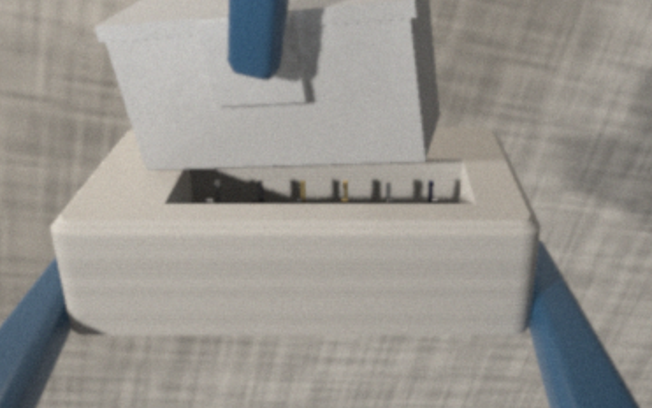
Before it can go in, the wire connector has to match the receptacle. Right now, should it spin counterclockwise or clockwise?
counterclockwise
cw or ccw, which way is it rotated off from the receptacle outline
cw
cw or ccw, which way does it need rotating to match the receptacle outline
ccw
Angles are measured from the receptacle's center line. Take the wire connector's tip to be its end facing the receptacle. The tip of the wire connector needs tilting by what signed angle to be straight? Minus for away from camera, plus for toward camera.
+3°
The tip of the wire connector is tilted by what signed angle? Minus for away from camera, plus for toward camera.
-3°
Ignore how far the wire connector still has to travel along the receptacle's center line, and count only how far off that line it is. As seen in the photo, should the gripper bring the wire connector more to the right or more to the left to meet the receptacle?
It should bring it more to the right.
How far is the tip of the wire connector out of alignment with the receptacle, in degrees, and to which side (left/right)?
8 degrees, right
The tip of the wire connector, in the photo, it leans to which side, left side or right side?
right
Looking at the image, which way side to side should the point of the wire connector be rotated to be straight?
Left
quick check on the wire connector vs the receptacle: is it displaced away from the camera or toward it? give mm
away from the camera, 5.0 mm
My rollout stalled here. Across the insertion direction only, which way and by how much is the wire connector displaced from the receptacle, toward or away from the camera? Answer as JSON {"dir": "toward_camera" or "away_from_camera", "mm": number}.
{"dir": "away_from_camera", "mm": 5.0}
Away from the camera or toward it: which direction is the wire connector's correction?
Toward the camera.
